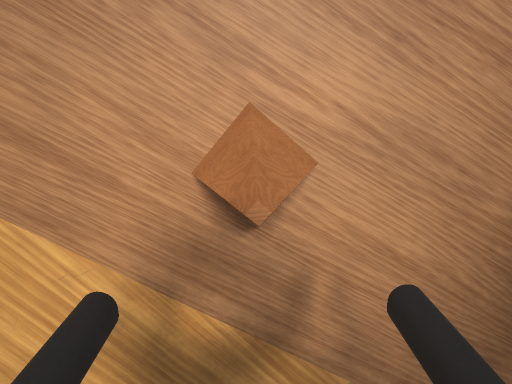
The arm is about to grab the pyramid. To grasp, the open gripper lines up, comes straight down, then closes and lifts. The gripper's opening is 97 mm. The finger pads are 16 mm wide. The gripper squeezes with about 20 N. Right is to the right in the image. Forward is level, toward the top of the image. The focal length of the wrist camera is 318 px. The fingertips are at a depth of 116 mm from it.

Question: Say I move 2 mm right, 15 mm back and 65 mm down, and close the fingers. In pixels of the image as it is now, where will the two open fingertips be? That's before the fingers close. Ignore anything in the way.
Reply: (171, 259) and (340, 255)

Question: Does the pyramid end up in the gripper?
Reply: No

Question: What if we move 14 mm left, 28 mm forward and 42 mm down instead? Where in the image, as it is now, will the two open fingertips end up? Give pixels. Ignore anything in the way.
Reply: (117, 200) and (325, 196)

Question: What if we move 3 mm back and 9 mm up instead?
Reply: (110, 333) and (395, 326)
